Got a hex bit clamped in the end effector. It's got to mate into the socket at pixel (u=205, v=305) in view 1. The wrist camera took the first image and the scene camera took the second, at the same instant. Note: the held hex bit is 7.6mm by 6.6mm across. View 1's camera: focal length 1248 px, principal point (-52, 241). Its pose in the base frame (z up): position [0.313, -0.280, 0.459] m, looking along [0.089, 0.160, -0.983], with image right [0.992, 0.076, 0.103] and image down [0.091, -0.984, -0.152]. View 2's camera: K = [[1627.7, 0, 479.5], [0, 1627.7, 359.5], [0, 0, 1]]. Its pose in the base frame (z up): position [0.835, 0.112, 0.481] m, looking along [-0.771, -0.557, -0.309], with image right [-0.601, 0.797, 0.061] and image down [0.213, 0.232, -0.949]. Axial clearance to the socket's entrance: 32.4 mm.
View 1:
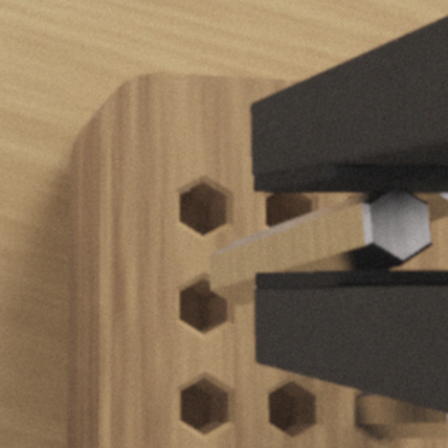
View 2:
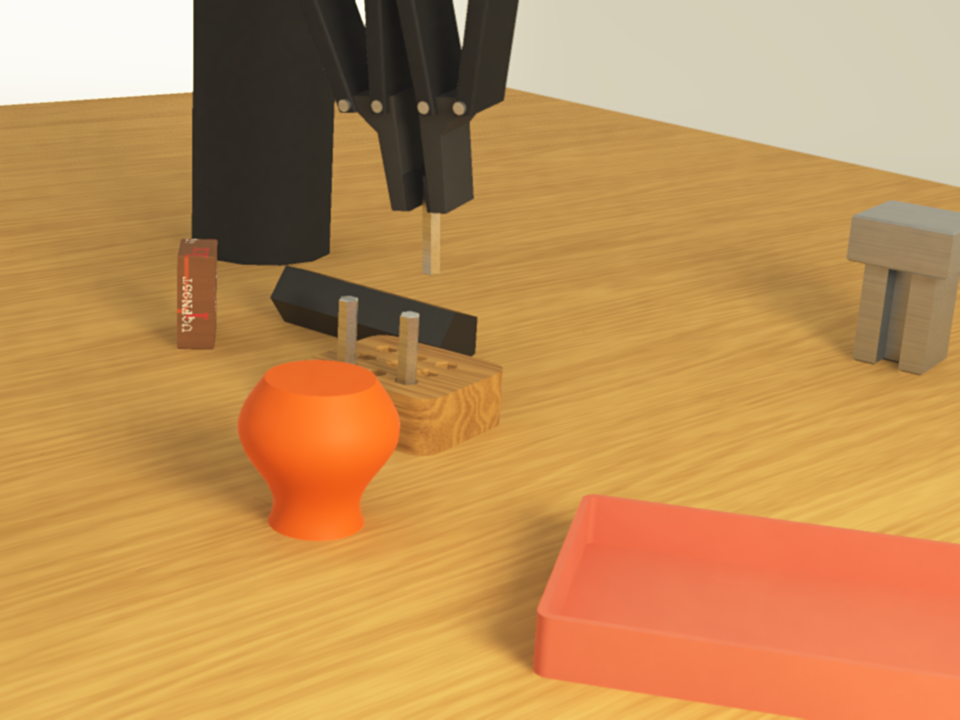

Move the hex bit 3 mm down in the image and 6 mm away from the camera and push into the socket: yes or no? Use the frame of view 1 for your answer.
No. Swing the hex bit's tail end 5° toward the camera, pivoting on its tip. Turn it 3° clockwise, as seen from its tail end. Then make that move, and slide it straight in.
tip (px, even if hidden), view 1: (234, 274)
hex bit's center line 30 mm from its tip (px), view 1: (371, 232)
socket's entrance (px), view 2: (416, 357)
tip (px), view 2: (431, 272)
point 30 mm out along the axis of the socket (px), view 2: (420, 282)
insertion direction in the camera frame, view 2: [-0.06, 0.95, 0.31]
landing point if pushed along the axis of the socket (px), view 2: (427, 353)
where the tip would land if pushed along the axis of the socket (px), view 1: (159, 302)

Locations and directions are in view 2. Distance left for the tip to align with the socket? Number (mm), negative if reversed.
4
